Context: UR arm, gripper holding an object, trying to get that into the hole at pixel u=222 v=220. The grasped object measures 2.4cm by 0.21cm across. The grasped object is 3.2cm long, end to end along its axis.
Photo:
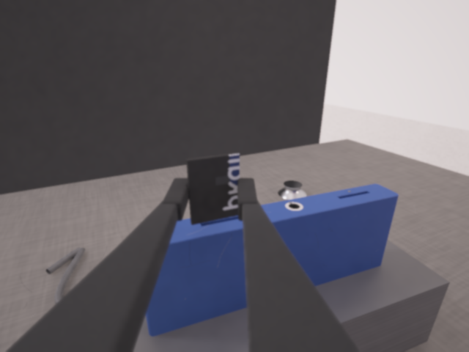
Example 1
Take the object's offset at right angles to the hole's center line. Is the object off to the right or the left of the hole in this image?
The left

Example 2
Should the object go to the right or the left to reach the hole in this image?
The right

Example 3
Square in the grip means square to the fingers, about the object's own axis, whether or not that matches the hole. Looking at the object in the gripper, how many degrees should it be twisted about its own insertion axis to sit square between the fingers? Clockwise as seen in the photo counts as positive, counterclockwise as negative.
22.3°

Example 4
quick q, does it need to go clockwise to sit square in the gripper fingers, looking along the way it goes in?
yes

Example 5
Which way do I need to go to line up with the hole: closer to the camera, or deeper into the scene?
Deeper into the scene.

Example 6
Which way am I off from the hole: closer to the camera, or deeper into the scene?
Closer to the camera.

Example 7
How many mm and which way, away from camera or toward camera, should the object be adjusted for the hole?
16.4 mm away from the camera.
